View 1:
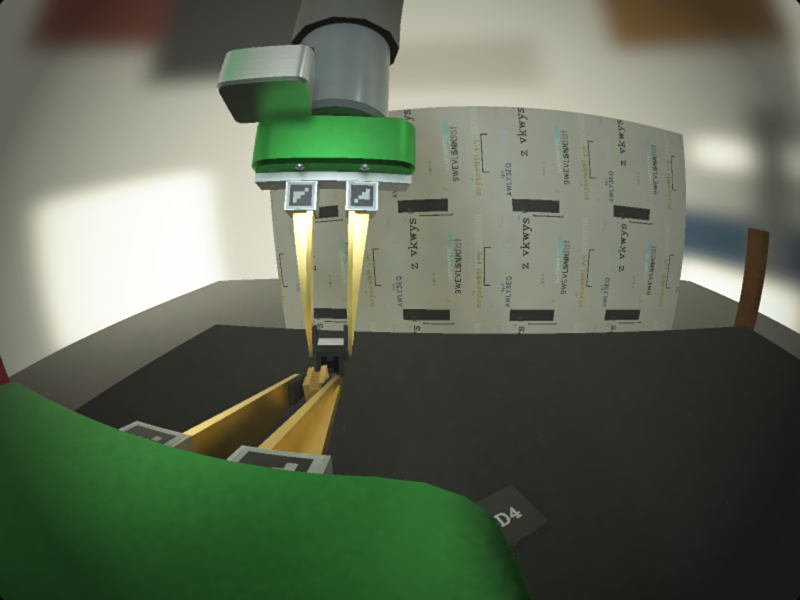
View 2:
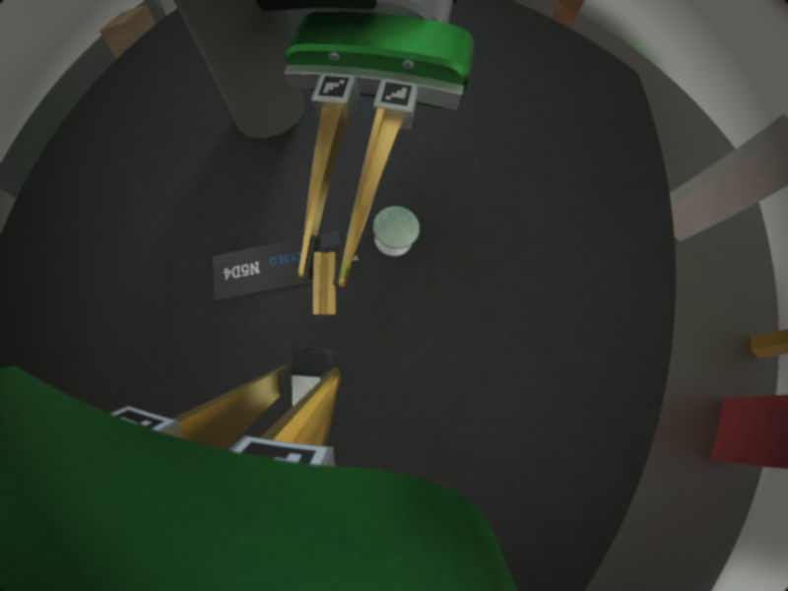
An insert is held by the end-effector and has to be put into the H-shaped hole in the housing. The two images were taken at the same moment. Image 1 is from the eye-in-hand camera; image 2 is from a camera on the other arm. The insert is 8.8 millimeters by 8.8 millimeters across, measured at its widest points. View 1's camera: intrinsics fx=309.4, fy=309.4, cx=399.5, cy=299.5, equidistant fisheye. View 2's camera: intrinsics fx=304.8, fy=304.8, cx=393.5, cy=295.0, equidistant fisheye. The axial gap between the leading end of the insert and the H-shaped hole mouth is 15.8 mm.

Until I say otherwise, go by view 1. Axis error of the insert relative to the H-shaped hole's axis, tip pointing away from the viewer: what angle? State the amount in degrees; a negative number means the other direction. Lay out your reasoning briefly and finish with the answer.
Tip at (319, 375)
20 mm back along its center line: (316, 389)
If it were straight, that would be at (316, 393)
The difference has a component of 4.5 px toward the viewer
At about 2.13 px/mm, that's 4.5 / 2.13 = 2.1 mm
Its tail end leans asin(2.1 / 20) = 6° that way, so its tip points away from the viewer
Final answer: 6

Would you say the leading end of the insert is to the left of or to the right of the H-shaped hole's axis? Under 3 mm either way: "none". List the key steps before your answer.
Tip at (319, 375), H-shaped hole at (330, 364)
Gap along the axis ≈ 15.8 mm
Pushed straight in, it lands at (321, 363)
Its miss has a component of 8.9 px to the left
Scale that way ≈ 1.9 px/mm
Offset = 8.9 / 1.9 = 4.7 mm
Final answer: left
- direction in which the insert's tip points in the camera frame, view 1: [-0.19, -0.05, 0.98]
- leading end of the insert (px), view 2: (324, 313)
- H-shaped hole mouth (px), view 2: (313, 349)
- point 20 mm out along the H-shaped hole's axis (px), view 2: (314, 303)
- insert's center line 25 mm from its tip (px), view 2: (325, 255)
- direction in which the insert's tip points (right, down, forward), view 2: [-0.01, 1.00, 0.00]
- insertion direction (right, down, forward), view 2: [-0.02, 0.99, -0.10]
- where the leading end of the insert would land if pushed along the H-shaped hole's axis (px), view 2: (323, 350)
